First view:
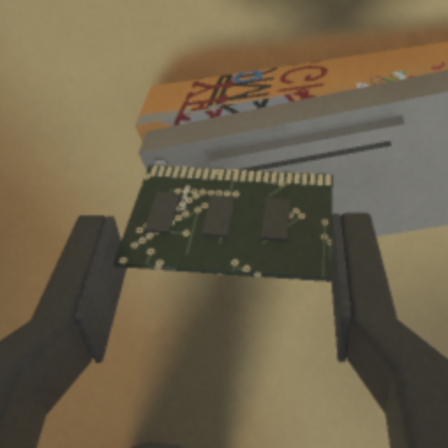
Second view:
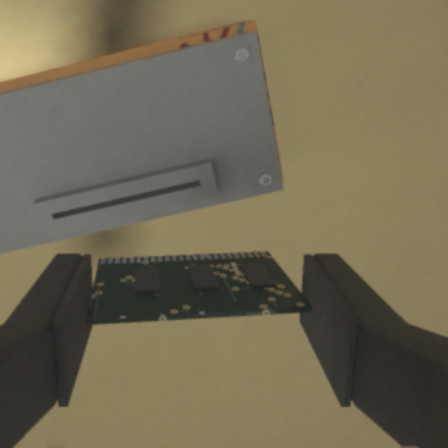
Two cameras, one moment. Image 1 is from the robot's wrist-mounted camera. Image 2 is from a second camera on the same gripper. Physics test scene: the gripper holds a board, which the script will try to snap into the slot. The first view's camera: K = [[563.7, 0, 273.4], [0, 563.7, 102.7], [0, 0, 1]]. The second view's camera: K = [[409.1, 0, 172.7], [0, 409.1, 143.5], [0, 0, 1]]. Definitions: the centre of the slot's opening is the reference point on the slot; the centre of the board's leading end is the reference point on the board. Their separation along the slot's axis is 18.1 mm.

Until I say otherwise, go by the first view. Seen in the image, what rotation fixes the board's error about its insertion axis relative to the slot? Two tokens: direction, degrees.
anticlockwise 13

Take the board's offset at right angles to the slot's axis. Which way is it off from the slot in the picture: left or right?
Left

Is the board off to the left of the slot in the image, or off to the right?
It's off to the left.

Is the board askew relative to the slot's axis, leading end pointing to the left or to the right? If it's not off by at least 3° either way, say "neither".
Right

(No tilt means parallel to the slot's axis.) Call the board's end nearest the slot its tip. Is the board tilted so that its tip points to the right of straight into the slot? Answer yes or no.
yes

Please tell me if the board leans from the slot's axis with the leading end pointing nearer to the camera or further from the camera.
Nearer

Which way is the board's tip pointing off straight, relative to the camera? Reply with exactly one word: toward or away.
toward

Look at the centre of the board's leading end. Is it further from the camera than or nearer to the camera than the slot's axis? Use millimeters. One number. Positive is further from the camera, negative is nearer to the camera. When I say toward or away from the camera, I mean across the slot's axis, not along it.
-9.1

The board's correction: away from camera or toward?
Away from the camera.

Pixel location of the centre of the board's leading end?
(239, 171)

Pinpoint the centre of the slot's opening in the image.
(308, 158)

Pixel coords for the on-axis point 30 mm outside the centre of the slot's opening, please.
(310, 232)

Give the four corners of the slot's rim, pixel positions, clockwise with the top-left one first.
(228, 170), (390, 140), (391, 146), (230, 175)

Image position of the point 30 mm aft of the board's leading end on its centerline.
(220, 269)

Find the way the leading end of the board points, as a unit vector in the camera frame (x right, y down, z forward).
[0.10, -0.65, 0.75]

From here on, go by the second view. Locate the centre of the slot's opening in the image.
(125, 200)

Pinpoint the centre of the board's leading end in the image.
(185, 257)

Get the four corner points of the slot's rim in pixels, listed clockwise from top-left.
(51, 213), (199, 179), (200, 185), (53, 219)

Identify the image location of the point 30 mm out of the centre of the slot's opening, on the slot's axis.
(114, 247)

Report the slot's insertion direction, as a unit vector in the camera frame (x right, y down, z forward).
[-0.02, -0.27, 0.96]

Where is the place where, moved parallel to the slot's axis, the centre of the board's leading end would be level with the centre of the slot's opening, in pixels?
(182, 227)

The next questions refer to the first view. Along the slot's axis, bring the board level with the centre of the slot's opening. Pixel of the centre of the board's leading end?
(244, 131)
